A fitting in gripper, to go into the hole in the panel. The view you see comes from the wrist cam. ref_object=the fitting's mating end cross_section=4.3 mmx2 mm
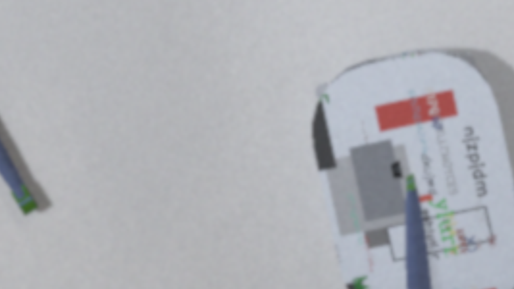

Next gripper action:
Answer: Tilt the fitting's tail end 3° to the left and 11° toward the top of the picture, pivoting on its tip. Shift the fitting 4.5 mm to the left and 5.5 mm toward the bottom of the picture. Then push it straight in.
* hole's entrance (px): (396, 170)
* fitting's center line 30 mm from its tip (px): (416, 253)
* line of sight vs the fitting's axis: 28°
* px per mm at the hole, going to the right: 3.7
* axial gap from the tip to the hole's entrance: 29.6 mm
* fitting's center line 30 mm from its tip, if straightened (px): (408, 224)
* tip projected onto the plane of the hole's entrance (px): (413, 149)
